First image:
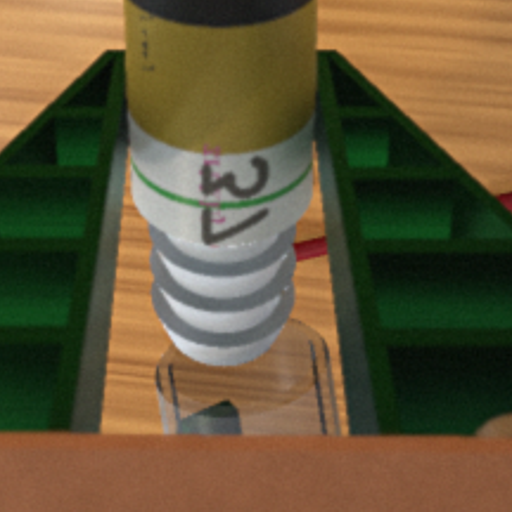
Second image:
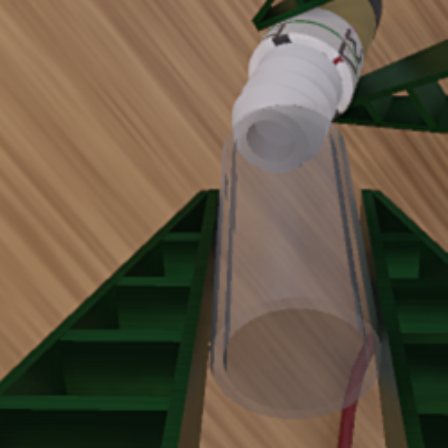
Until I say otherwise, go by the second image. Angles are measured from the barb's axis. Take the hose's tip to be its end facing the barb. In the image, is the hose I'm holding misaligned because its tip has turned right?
No
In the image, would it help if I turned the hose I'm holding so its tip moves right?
Yes
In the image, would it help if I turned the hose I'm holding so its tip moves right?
Yes
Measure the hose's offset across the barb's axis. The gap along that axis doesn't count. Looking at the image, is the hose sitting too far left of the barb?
No
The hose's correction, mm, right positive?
-3.4 mm
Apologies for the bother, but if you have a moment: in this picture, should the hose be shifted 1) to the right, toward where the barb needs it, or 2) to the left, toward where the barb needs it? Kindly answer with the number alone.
2
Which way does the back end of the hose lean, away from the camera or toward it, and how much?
Toward the camera, 8 degrees.
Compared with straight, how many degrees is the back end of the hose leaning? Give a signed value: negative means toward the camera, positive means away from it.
-8°
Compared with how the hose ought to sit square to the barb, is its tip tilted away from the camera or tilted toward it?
Away from the camera
